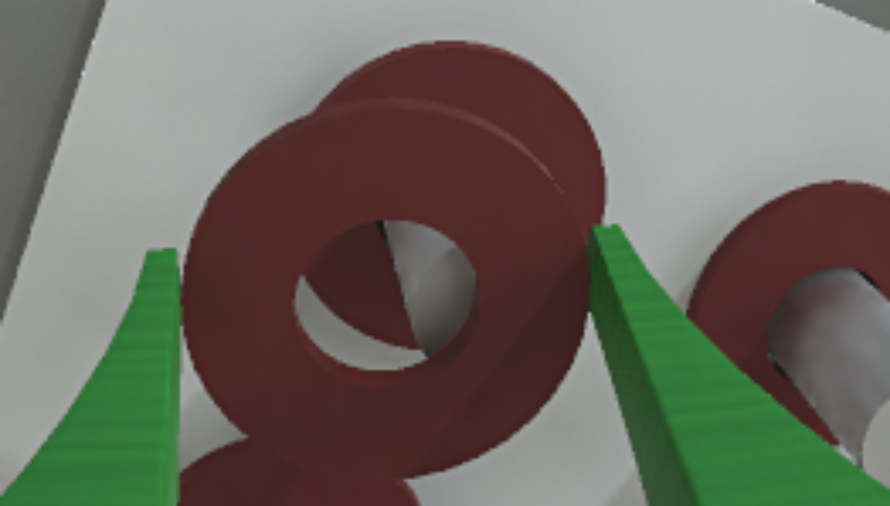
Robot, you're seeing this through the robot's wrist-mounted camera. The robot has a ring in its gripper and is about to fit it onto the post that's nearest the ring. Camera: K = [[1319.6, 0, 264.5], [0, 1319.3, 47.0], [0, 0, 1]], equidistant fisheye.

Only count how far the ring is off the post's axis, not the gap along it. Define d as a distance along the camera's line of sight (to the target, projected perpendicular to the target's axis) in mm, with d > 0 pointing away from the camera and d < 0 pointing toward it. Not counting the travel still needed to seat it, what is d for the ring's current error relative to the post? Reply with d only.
-6.7
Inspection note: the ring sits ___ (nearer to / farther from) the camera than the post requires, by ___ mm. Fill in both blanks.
Nearer to, 6.7 mm
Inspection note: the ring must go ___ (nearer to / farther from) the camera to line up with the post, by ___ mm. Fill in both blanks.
Farther from, 6.7 mm
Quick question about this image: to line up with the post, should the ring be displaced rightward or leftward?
It should be displaced rightward.
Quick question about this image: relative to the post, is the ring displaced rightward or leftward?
It's displaced leftward.
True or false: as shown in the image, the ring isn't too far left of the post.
False
